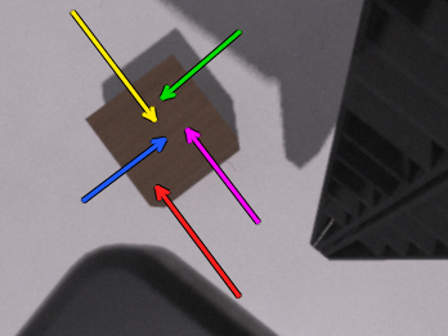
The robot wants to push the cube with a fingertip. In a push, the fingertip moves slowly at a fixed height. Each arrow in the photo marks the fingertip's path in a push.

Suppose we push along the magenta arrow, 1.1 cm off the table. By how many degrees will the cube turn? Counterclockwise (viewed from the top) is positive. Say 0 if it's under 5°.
49
